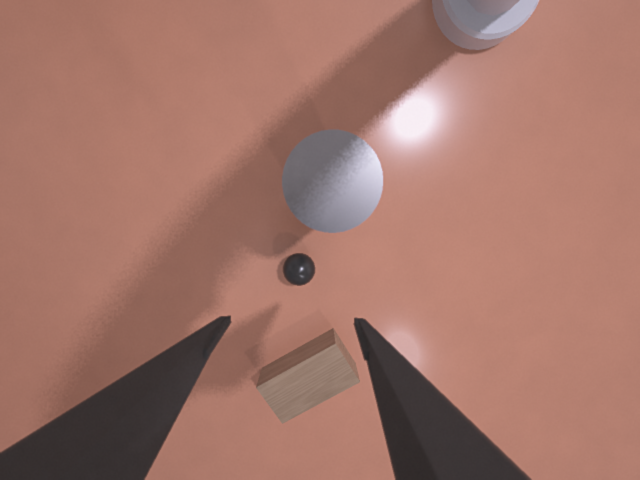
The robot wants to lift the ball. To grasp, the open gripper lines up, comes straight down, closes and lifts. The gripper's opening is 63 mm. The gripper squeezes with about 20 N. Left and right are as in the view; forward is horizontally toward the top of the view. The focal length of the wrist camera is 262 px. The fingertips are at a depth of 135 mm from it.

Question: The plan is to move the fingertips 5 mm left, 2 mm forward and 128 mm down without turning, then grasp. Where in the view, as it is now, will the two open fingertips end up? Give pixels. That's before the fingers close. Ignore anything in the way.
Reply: (267, 256) and (330, 257)

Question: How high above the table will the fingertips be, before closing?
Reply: 20 mm

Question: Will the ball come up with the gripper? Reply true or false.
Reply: false
